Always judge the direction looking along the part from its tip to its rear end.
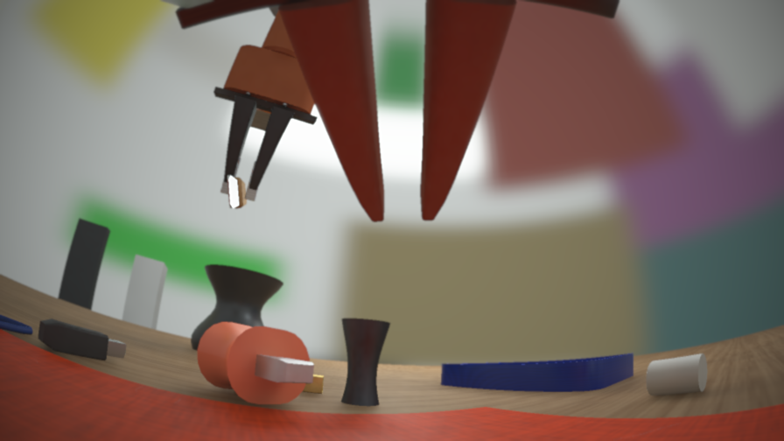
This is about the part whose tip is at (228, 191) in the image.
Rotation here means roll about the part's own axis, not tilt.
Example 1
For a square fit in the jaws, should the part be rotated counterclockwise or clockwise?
Clockwise
